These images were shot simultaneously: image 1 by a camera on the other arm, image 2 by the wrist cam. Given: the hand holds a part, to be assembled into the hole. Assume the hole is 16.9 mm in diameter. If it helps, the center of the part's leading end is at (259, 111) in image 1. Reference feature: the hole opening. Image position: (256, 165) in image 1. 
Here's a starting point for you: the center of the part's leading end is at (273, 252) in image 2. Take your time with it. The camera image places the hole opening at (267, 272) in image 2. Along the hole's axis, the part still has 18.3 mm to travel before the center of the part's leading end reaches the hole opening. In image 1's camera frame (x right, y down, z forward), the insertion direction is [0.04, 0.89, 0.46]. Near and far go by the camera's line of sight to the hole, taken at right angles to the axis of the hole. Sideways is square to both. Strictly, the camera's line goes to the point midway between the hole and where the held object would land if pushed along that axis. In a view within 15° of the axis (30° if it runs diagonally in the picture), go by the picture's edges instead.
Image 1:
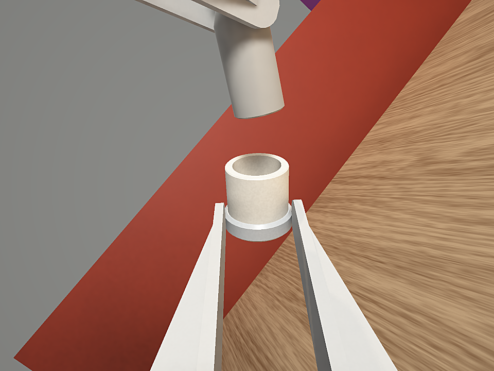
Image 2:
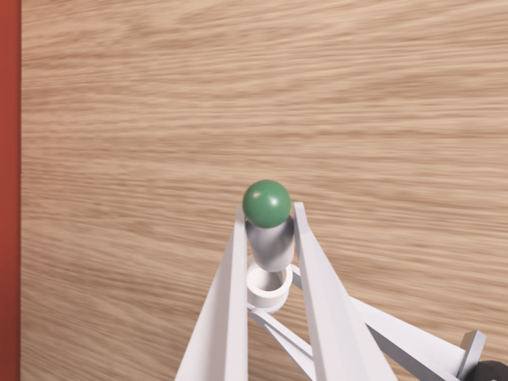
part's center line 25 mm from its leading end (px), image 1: (242, 31)
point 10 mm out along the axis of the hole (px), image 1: (255, 137)
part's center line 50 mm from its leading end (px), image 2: (266, 199)
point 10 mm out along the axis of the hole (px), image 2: (270, 264)
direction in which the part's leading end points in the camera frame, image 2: [0.09, 0.44, 0.89]
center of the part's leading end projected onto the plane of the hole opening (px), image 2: (267, 268)
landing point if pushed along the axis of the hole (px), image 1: (260, 163)

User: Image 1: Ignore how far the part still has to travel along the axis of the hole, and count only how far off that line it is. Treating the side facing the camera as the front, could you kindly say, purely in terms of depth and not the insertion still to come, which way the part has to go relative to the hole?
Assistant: Toward the front

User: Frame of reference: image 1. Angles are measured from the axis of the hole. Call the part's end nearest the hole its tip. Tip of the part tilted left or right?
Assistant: Right

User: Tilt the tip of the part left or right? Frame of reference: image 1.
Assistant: Left

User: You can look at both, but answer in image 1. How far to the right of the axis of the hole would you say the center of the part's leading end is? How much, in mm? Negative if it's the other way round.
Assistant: 1.4

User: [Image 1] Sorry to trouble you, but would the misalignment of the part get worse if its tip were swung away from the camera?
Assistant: No

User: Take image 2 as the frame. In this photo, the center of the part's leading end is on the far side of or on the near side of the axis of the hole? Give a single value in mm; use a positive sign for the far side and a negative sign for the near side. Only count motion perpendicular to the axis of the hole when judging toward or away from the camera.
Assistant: 1.8

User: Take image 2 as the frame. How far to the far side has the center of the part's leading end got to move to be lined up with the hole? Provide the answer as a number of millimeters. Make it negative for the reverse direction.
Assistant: -1.8

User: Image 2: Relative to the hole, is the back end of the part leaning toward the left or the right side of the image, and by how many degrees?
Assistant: Toward the left side, 8 degrees

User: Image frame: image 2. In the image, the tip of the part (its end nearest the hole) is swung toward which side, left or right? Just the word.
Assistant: right
